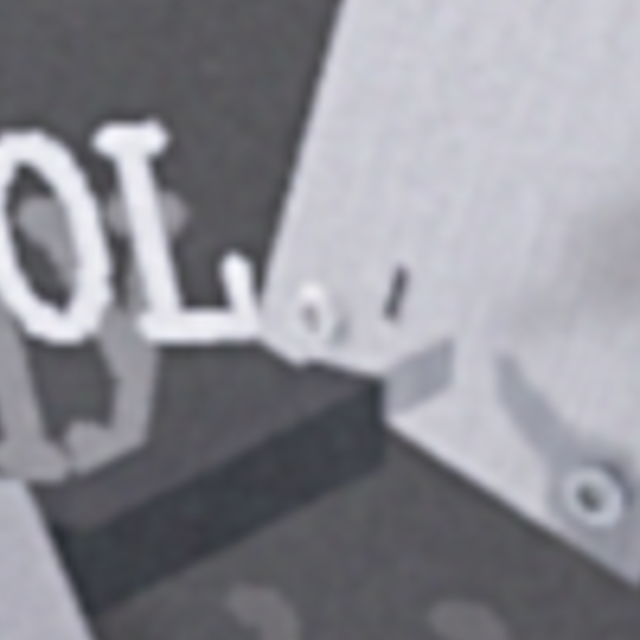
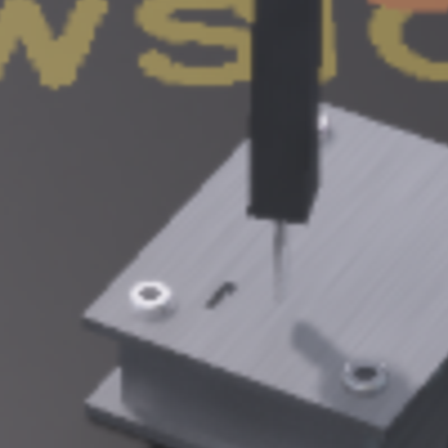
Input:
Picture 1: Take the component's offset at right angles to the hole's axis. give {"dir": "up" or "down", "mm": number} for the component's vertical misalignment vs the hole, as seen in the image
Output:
{"dir": "down", "mm": 6.2}
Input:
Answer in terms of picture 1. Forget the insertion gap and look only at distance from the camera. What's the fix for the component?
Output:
Move it away from the camera.
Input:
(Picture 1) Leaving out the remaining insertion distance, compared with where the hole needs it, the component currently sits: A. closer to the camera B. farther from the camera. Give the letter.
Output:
A
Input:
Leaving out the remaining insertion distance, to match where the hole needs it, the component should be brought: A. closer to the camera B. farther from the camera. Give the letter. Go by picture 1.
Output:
B
